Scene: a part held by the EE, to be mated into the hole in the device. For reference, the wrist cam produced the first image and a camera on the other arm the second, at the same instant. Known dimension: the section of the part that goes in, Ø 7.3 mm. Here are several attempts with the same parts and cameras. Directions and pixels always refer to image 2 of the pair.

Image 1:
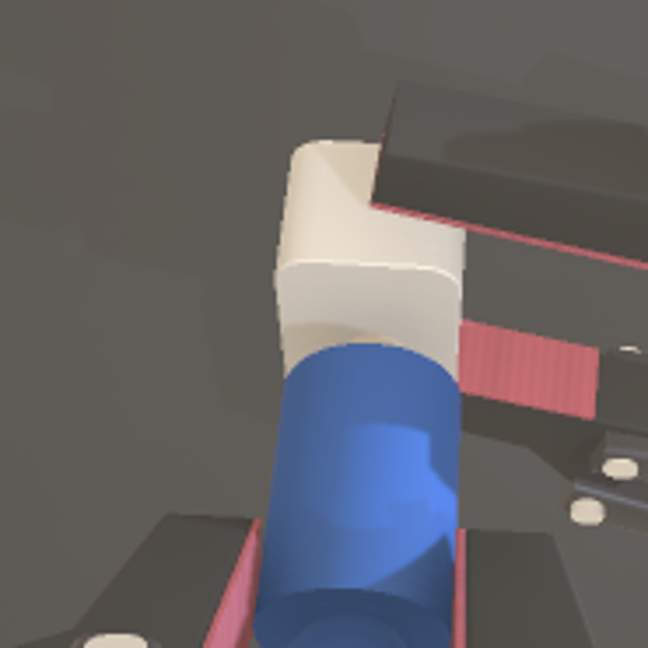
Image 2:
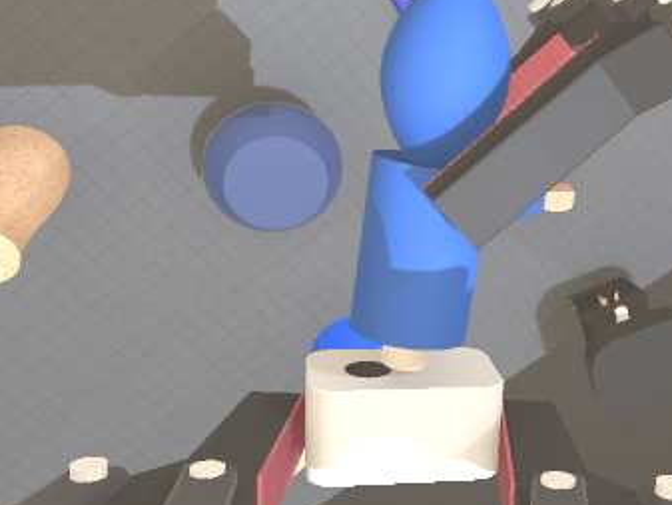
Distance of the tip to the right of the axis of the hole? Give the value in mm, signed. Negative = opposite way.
+5.8
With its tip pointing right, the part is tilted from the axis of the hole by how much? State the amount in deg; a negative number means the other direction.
-6

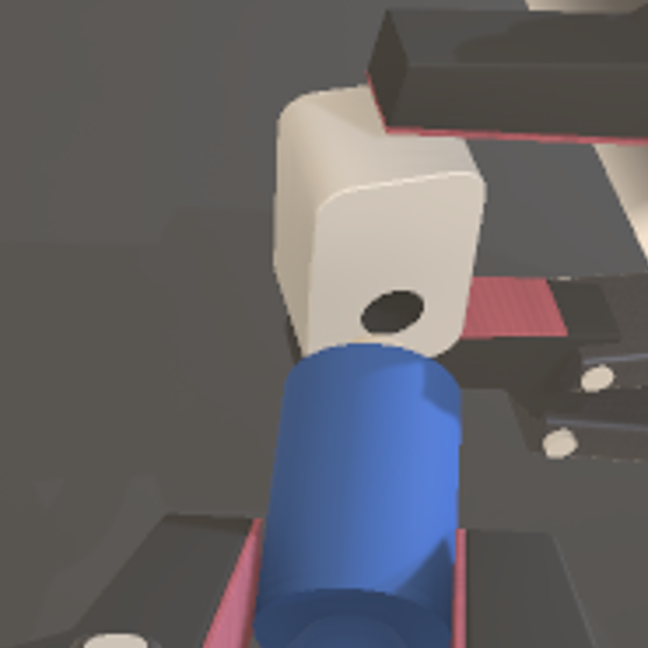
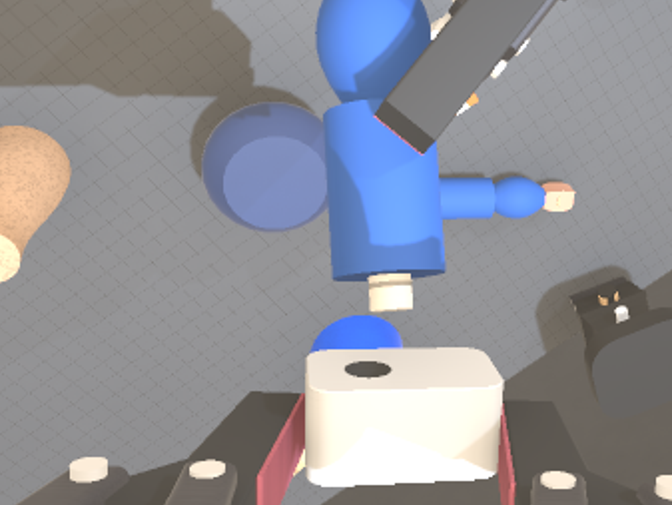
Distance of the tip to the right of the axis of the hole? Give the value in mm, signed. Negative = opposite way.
+3.7
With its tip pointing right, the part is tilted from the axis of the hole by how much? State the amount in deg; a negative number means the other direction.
+6

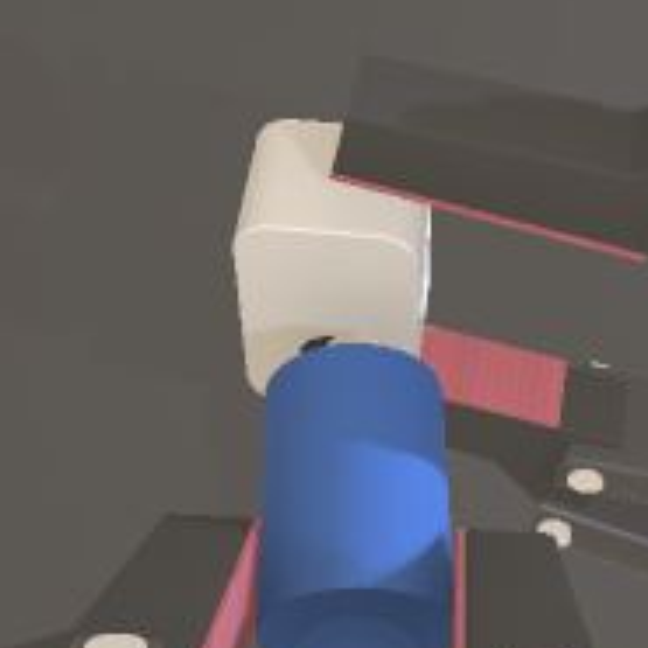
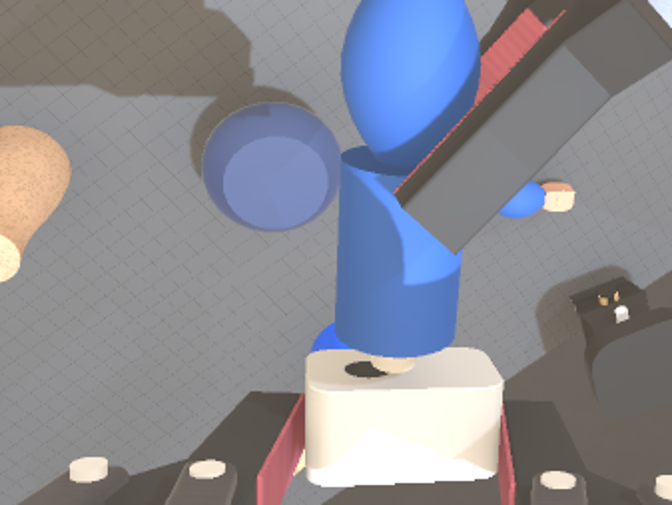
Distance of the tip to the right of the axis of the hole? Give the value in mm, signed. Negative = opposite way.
+4.1
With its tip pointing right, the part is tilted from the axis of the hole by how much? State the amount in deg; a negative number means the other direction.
-1

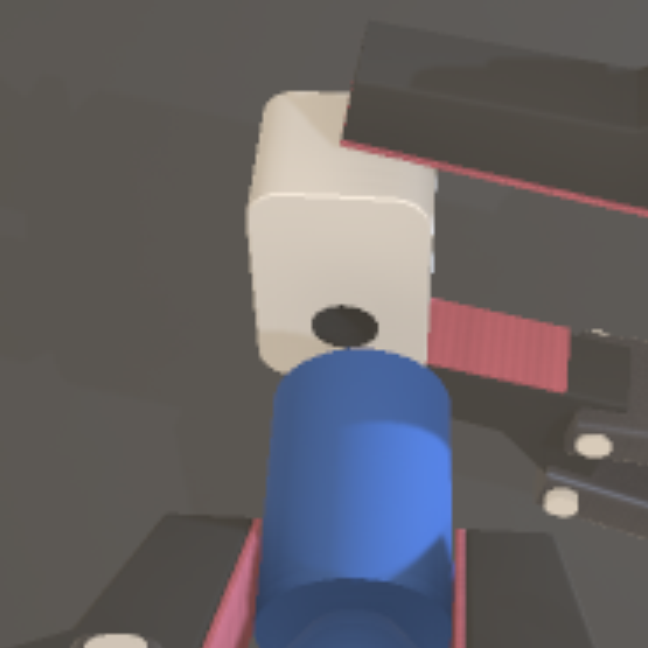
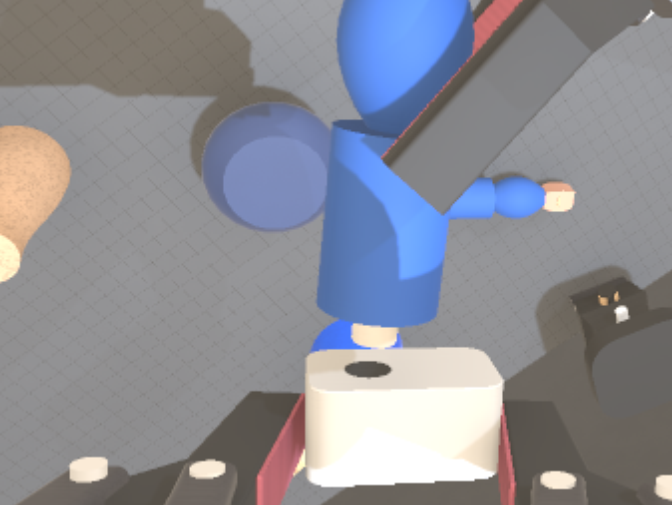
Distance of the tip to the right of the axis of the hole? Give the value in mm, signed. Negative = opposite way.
+0.8
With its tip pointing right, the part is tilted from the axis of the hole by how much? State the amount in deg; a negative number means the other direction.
-4

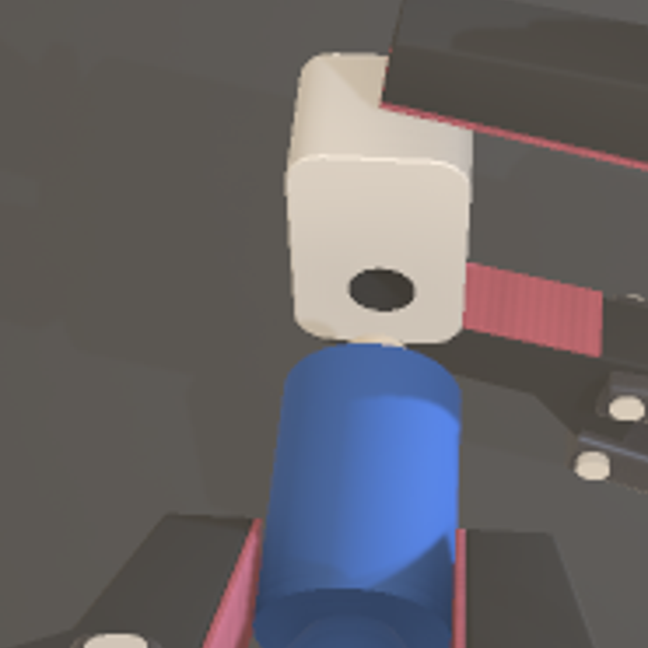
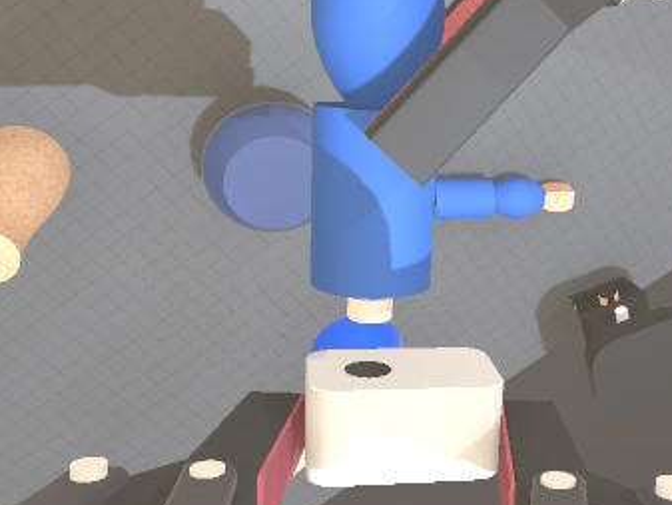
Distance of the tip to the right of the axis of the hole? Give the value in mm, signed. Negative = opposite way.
0.0
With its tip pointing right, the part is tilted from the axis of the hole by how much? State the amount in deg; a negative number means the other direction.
0

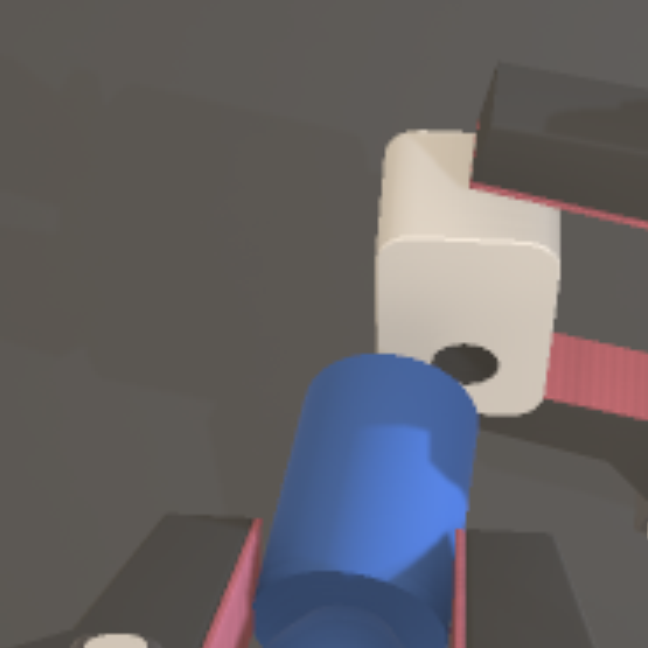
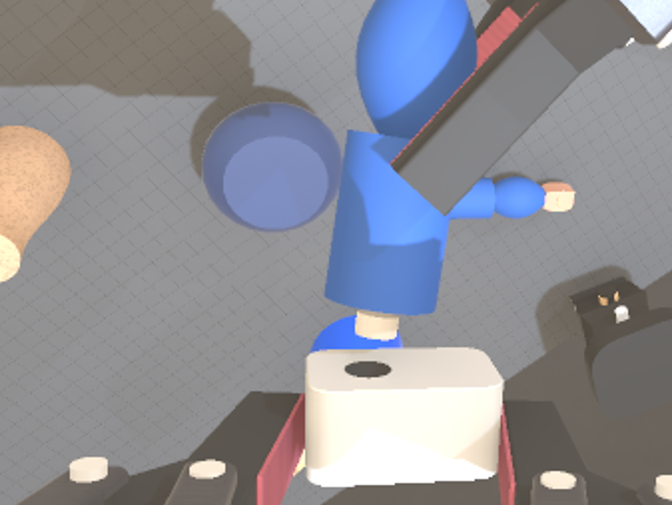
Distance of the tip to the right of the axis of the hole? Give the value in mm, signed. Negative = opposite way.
+1.0
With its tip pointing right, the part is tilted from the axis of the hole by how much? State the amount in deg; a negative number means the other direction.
-7
